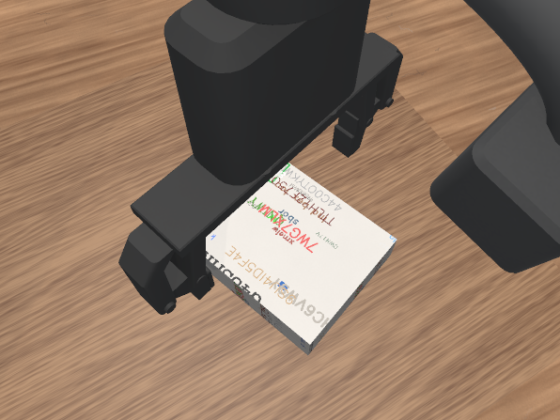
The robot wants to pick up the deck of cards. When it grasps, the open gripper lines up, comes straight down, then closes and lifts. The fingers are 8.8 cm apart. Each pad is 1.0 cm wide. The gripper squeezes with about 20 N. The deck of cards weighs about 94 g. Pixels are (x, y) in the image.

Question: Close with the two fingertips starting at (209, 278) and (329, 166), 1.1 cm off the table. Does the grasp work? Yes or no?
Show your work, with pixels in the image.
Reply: Way in: clear.
The fingers overlap it by 0.8 cm from their tips.
Width at the pads: 6.6 cm
Once gripped, the pads press on it head-on.
Weight: about 94 g
Center of mass: (278, 238), 0.9 cm horizontally from the middle of where it's gripped
The pads can hold that.
Answer: Yes
